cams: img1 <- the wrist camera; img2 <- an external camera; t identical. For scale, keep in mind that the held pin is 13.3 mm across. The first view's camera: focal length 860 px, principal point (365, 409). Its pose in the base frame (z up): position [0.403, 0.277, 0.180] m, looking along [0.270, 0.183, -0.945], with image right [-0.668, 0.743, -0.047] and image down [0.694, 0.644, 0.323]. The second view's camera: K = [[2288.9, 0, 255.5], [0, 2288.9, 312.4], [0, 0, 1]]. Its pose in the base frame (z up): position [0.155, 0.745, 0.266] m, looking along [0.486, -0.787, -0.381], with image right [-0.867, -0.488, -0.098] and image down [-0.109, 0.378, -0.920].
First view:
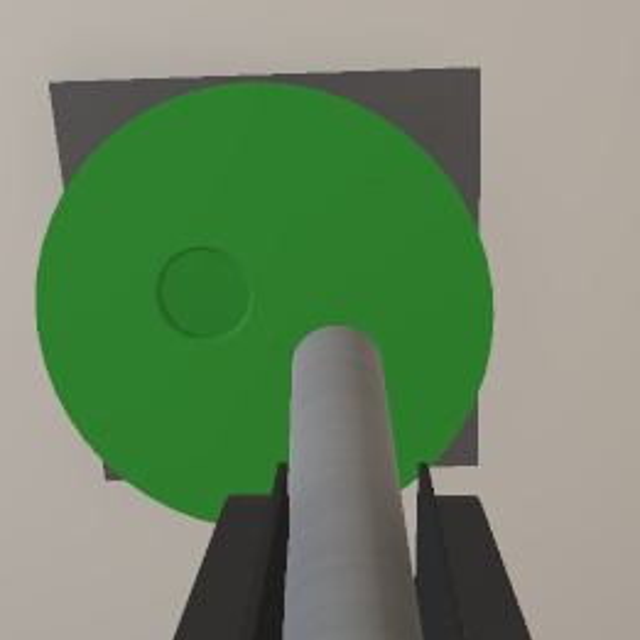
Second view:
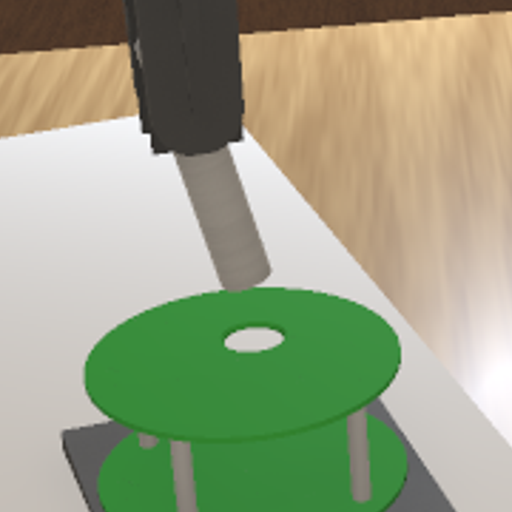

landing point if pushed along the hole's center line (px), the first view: (337, 321)
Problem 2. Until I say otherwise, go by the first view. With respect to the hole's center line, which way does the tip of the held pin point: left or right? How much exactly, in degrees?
left, 1.7 deg
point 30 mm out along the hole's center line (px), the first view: (173, 335)
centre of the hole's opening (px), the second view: (253, 336)
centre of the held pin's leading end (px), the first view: (336, 365)
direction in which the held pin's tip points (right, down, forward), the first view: [-0.06, -0.53, 0.85]
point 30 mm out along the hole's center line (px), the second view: (244, 233)
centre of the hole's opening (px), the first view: (204, 295)
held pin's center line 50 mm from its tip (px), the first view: (350, 607)
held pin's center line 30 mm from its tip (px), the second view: (209, 174)
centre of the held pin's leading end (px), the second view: (245, 276)
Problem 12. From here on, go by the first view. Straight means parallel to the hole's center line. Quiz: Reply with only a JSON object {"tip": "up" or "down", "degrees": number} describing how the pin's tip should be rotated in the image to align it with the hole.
{"tip": "down", "degrees": 13.1}
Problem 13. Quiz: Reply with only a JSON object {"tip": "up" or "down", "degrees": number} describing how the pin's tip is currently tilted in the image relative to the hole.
{"tip": "up", "degrees": 13.1}
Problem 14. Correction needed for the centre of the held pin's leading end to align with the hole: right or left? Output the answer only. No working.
left
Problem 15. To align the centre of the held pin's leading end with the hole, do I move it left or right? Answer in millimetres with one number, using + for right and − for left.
-23.8
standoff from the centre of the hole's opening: 29.3 mm
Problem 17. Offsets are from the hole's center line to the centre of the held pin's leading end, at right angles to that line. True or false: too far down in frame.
True
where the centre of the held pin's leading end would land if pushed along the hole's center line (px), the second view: (255, 379)
